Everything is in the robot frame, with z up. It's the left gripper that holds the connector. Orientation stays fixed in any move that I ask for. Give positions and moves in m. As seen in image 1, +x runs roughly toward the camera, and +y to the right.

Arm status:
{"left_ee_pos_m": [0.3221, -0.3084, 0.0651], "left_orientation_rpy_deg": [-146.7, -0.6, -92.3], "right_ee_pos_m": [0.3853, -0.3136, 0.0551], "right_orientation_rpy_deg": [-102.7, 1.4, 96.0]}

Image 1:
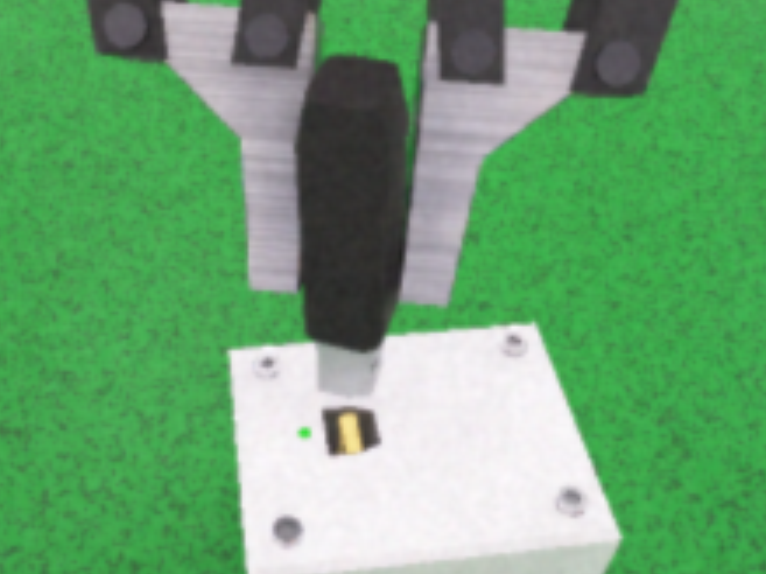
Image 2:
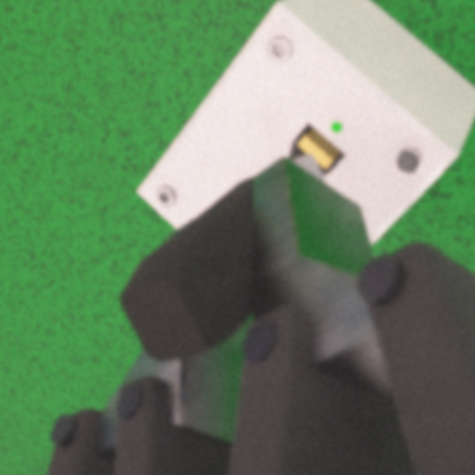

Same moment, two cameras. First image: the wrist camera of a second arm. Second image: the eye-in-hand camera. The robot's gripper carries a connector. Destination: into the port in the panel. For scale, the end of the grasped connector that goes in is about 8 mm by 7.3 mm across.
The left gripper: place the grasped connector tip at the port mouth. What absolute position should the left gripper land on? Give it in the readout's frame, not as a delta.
[0.3241, -0.3080, 0.0555]
